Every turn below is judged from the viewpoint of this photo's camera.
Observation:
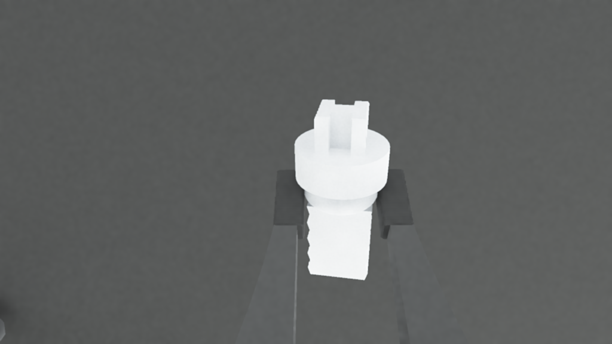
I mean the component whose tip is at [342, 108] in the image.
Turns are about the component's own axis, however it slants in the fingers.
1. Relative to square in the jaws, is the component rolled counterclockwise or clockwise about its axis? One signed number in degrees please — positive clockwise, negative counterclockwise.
9.2
